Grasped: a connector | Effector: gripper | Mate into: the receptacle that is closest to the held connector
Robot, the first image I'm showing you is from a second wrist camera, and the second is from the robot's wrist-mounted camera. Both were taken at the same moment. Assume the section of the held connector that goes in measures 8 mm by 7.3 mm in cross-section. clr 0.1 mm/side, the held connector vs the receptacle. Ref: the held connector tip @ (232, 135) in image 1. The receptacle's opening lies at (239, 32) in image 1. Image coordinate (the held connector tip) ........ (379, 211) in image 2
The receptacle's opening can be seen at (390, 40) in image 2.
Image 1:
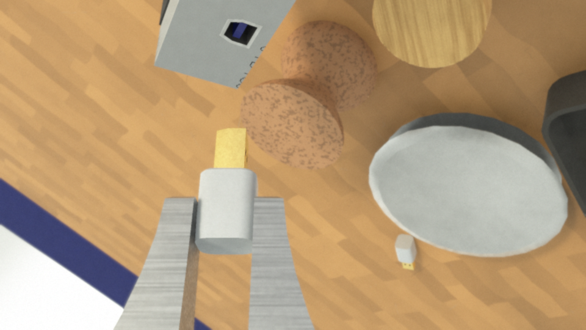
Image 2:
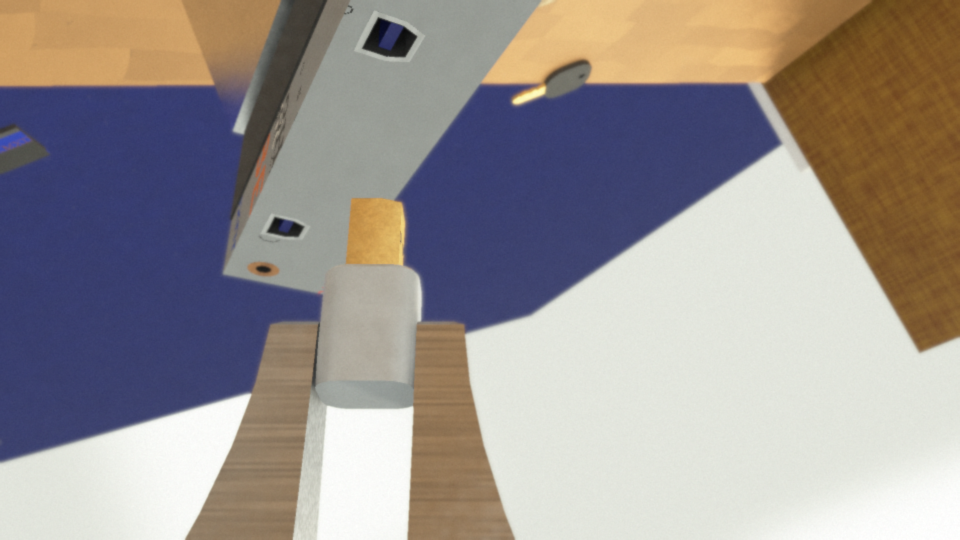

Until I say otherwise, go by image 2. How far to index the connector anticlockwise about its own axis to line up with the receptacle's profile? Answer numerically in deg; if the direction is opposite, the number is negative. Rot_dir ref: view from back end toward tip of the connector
-26.3
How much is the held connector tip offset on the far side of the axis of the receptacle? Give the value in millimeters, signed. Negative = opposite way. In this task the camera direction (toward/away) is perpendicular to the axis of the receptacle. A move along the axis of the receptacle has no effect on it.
0.0
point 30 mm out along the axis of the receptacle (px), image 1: (233, 121)
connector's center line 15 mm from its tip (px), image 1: (229, 189)
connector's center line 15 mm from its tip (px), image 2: (373, 301)
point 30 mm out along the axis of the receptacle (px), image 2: (380, 187)
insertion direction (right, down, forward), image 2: [0.00, -0.89, 0.47]
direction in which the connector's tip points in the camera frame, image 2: [0.00, -0.89, 0.47]
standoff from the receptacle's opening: 34.2 mm
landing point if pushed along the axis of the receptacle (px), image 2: (390, 40)
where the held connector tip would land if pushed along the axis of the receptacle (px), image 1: (239, 32)
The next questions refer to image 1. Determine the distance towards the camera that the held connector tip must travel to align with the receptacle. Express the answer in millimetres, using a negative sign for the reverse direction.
0.0
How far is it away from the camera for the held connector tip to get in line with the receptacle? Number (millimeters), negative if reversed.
0.0
